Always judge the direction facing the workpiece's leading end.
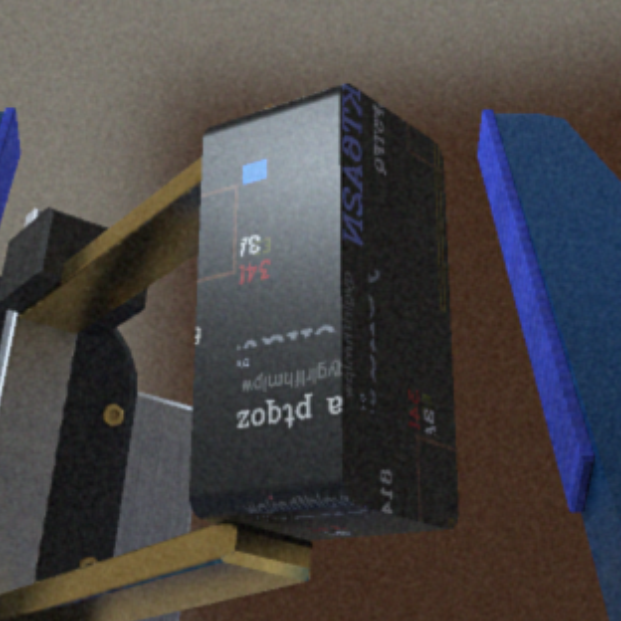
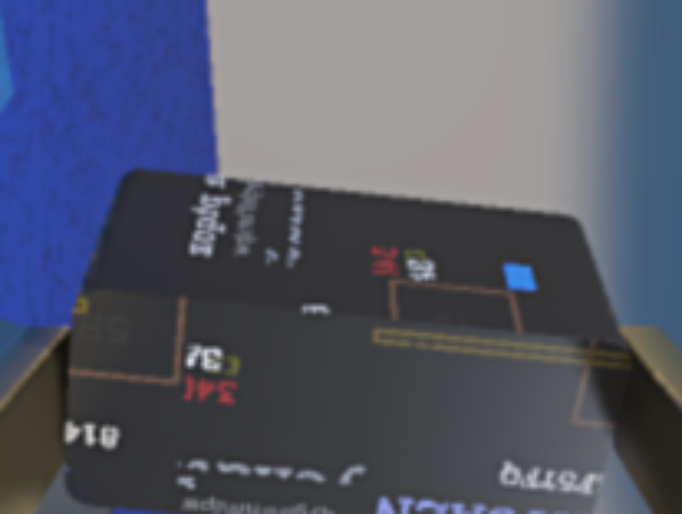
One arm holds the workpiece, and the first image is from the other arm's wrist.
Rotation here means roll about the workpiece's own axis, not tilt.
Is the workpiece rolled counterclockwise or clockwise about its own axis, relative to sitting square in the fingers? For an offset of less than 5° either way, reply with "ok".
Counterclockwise
